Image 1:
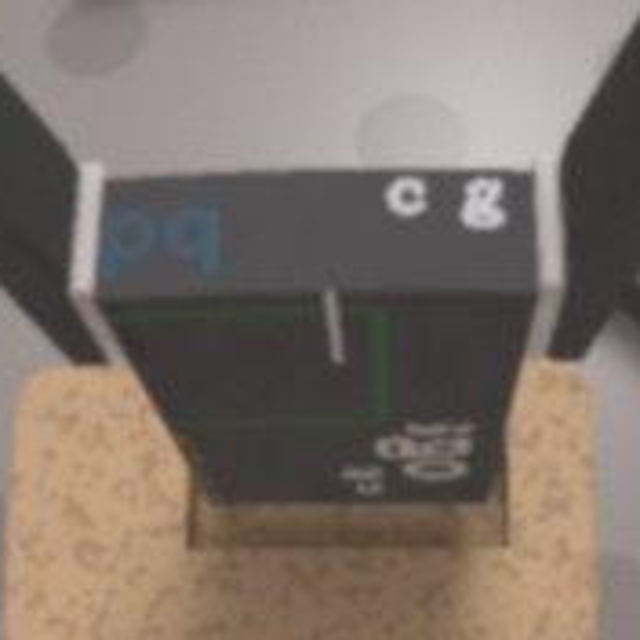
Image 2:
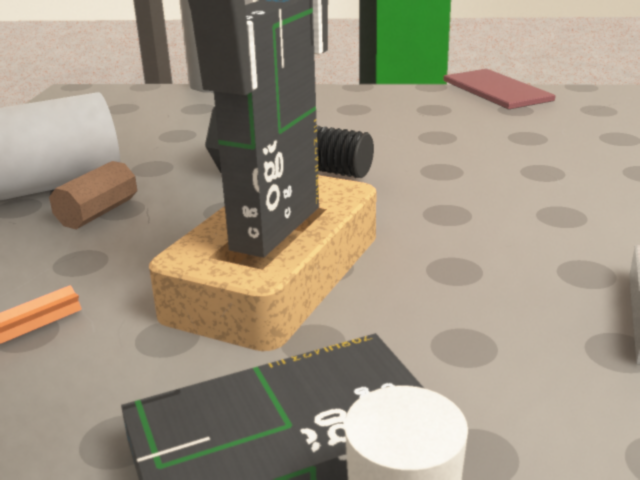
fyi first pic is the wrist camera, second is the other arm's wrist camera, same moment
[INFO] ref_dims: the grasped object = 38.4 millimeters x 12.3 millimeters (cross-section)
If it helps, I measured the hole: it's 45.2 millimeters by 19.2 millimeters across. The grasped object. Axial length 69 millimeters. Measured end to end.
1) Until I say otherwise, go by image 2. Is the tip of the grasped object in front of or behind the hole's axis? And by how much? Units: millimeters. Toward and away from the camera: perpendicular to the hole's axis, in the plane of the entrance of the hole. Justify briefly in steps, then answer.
Image 2: tip at [276, 227], hole at [271, 232]
Image 1: tip at [348, 461], hole at [347, 481]
Let g be the gap along the axis, d the offset away from image 2's camera, and s the offset to the right in image 2
s ≈ 1.8 mm
In image 2 it looks 1.3 mm out along the axis: 0.89 g + 0.45 d = 1.3
In image 1 it looks 0.6 mm across the axis (right is positive): -0.93 d - 0.37 s = 0.6
Solving: g = 2.1 mm, d = -1.4 mm
Final answer: In front, 1.4 mm

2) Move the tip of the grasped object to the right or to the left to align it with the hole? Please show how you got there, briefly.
Tip at [276, 227], hole at [271, 232]
Gap along the axis ≈ 2.2 mm
Pushed straight in, it lands at [276, 233]
Its miss has a component of 5.6 px to the right
Scale that way ≈ 3.09 px/mm
Offset = 5.6 / 3.09 = 1.8 mm
Final answer: Left
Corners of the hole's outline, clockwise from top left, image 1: [189, 420], [507, 418], [509, 548], [185, 549]
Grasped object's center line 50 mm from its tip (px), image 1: [327, 316]
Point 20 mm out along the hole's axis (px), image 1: [340, 436]
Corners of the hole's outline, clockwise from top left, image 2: [208, 257], [278, 200], [327, 209], [262, 269]
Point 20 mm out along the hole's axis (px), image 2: [267, 175]
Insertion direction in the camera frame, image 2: [0.02, 0.89, 0.46]
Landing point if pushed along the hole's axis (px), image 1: [348, 466]

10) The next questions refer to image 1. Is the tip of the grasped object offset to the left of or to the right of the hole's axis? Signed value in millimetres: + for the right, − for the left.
0.6
